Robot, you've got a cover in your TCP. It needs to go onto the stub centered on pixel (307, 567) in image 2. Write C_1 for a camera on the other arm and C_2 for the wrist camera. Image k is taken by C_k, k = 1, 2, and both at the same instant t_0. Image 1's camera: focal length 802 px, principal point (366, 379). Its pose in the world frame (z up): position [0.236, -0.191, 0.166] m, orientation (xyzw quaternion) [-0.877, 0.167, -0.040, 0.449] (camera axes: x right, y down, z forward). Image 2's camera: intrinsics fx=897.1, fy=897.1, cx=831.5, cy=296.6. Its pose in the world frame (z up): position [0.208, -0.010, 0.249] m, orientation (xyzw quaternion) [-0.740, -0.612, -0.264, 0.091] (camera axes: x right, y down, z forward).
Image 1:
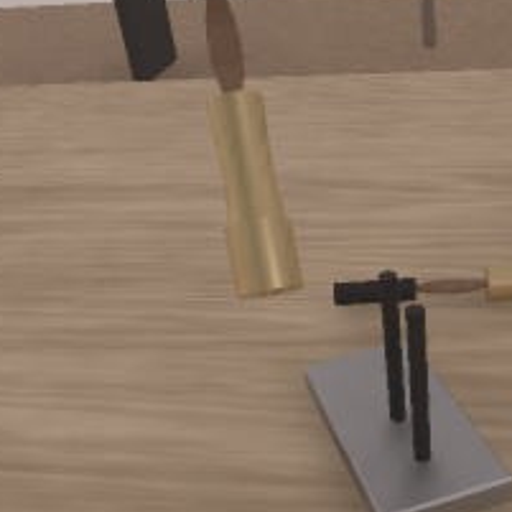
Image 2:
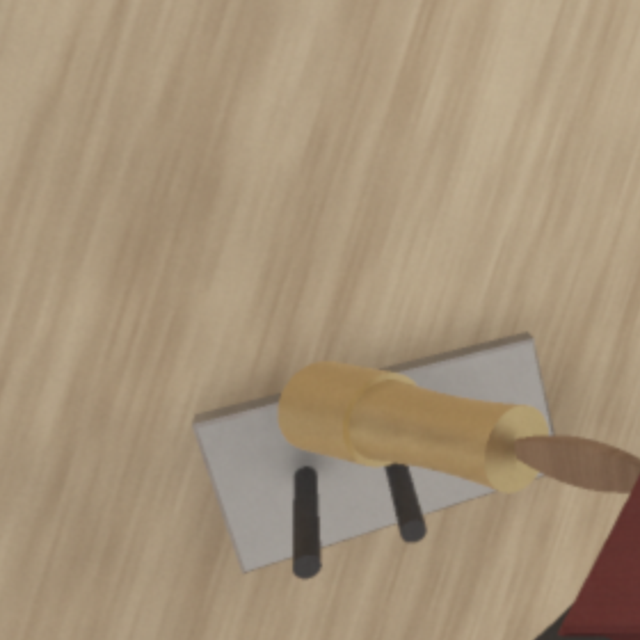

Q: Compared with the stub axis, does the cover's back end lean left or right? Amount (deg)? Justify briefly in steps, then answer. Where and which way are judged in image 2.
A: Leading end at (320, 405)
50 mm back along its center line: (530, 451)
If it were straight, that would be at (328, 512)
The difference has a component of 210.5 px right
At about 7.4 px/mm, that's 210.5 / 7.4 = 28.4 mm
Its back end leans asin(28.4 / 50) = 35° that way, so its leading end points left
=> Right, 35°
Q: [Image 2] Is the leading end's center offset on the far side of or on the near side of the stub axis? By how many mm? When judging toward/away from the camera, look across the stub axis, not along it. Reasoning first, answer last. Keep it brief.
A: Image 2: leading end at (320, 405), stub at (307, 567)
Image 1: leading end at (270, 293), stub at (414, 309)
Let g be the gap along the axis, d the offset away from image 2's camera, and s the offset to the right in image 2
s ≈ 3.2 mm
In image 2 it looks -28.2 mm out along the axis: 0.43 g + 0.9 d - 0.02 s = -28.2
In image 1 it looks 5.8 mm out along the axis: 0.85 g + 0.08 d + 0.52 s = 5.8
Solving: g = 8.2 mm, d = -35.2 mm
=> Near side, 35.2 mm
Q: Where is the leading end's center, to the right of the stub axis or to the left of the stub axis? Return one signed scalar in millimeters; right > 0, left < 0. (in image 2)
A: 3.2
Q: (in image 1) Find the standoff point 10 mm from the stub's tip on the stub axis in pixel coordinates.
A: (413, 274)
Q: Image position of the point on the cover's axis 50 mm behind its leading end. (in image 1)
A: (233, 90)
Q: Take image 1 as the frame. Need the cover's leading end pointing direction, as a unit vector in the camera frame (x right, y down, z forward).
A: [0.18, 0.98, 0.03]
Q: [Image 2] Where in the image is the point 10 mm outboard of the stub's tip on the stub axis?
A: (307, 590)
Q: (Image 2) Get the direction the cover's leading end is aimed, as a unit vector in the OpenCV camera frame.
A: [-0.91, -0.10, 0.41]
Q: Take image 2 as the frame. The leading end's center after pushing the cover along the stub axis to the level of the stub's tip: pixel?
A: (319, 393)
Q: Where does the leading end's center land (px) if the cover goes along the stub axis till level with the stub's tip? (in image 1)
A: (275, 321)
